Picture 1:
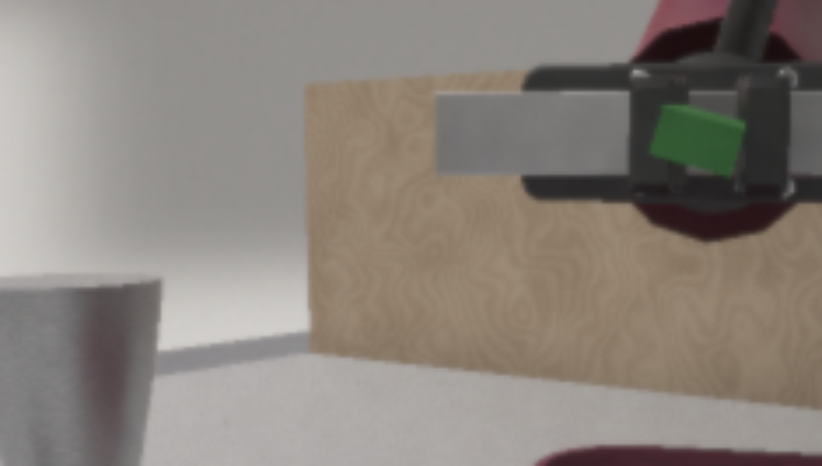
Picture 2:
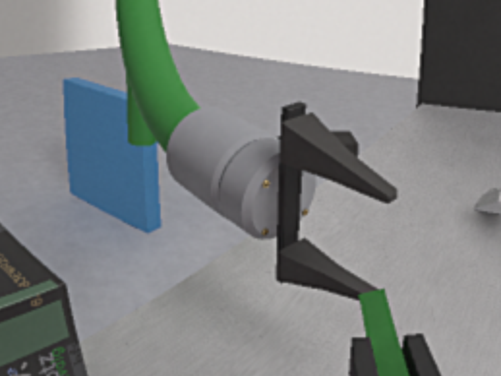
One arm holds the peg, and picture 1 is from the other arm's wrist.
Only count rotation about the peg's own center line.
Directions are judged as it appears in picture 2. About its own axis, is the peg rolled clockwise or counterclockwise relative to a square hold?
Counterclockwise
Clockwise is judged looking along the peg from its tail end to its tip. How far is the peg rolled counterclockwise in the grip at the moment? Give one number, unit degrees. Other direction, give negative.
+16
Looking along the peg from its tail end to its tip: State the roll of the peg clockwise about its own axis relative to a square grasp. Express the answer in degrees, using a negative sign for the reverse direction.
-16
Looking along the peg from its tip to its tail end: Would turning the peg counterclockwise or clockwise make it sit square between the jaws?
Counterclockwise
